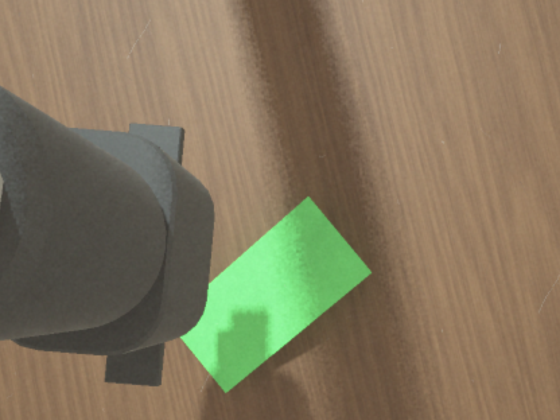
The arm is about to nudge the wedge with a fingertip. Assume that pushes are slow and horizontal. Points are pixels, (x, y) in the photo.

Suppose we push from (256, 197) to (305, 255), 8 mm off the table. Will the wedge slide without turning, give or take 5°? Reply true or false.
false
